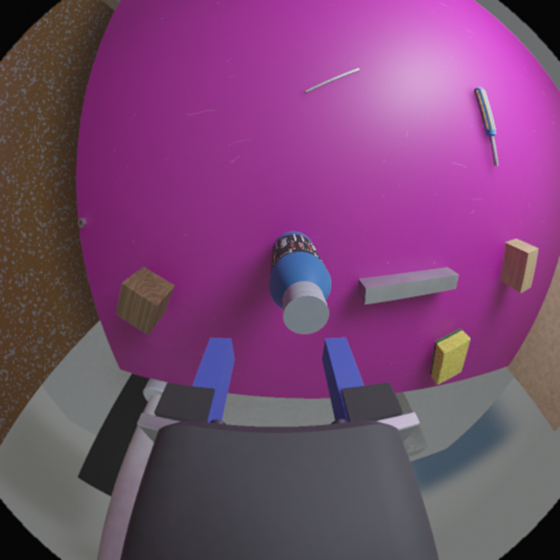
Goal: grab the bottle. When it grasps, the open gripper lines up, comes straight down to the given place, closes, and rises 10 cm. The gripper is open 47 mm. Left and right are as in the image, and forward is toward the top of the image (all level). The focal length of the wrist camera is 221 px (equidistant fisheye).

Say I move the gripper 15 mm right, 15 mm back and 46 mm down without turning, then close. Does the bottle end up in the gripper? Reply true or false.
false

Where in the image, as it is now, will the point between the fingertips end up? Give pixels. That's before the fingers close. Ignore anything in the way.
(299, 321)

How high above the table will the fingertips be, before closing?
111 mm
